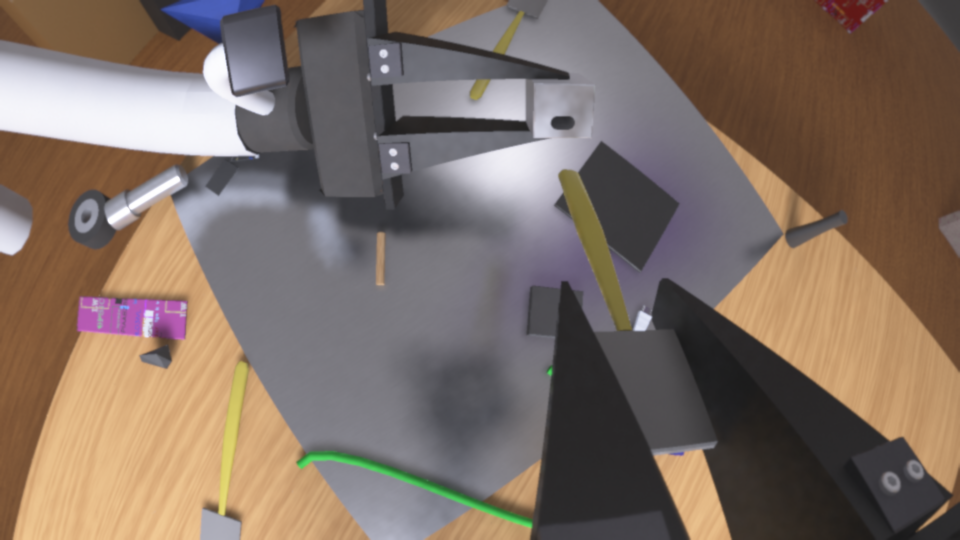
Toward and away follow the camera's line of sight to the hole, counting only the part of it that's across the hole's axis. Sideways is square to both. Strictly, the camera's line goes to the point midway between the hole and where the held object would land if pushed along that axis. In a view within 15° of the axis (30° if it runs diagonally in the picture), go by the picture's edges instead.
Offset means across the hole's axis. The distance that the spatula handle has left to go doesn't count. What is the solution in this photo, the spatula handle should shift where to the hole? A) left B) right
B
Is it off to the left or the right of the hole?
left
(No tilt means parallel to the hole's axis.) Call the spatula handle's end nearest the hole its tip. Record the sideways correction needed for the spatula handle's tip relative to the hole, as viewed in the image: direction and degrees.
Left, 3°
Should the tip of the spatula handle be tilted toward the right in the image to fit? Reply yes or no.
no
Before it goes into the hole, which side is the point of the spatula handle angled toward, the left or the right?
It's angled toward the right.
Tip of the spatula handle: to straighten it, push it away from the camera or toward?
Away
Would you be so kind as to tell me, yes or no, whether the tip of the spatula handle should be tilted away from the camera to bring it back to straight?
Yes
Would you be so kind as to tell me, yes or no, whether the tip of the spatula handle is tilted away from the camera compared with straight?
No
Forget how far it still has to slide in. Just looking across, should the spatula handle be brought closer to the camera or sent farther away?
closer
